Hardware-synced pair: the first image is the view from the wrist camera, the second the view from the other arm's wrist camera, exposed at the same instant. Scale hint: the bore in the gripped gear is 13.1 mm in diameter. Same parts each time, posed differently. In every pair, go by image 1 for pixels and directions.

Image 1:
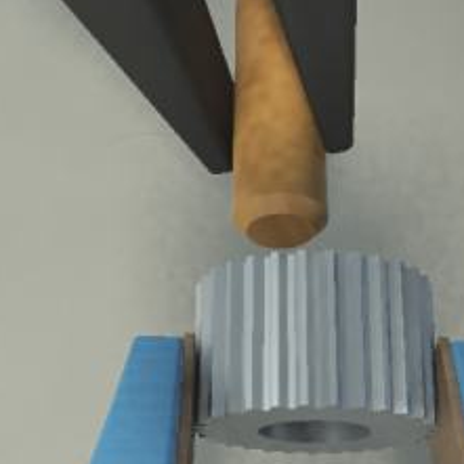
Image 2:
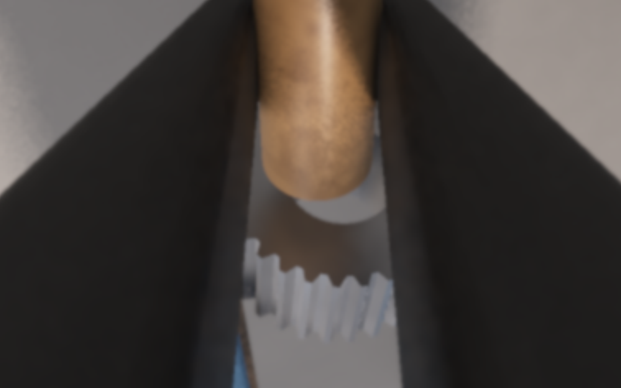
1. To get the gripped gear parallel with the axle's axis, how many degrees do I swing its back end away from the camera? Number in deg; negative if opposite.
-10
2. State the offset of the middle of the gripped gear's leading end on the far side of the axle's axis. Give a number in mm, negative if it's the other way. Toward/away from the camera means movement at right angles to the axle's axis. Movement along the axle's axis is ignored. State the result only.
+3
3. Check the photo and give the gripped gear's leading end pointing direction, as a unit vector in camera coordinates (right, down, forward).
[0.02, -0.92, 0.38]

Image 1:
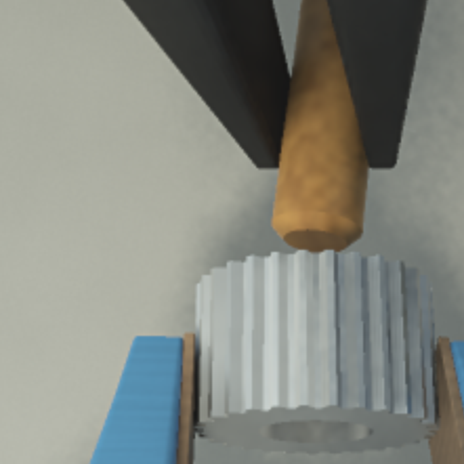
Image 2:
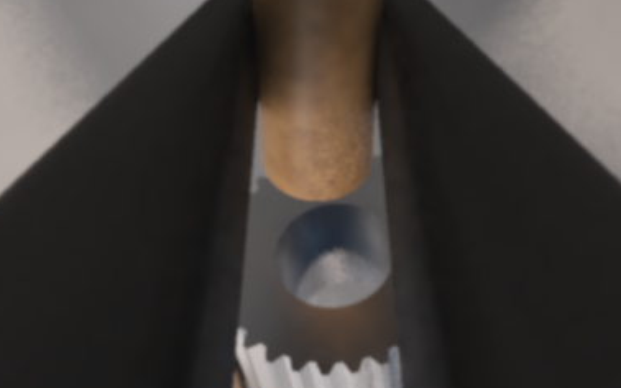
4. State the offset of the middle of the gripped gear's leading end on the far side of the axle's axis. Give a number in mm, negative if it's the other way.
-6
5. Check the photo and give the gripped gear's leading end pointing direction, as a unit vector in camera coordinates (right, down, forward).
[0.02, -0.92, 0.38]

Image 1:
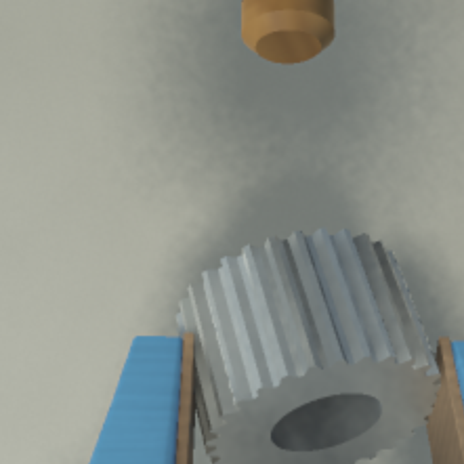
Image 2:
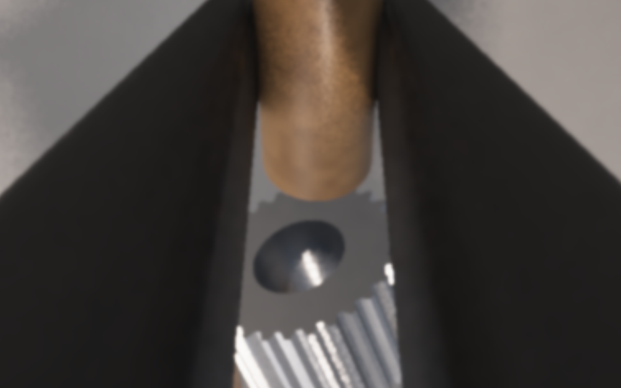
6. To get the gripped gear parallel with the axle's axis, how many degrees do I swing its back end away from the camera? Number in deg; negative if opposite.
+15
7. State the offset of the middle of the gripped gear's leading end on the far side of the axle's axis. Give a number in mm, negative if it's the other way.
+9
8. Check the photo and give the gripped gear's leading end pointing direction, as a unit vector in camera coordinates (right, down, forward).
[-0.22, -0.77, 0.60]
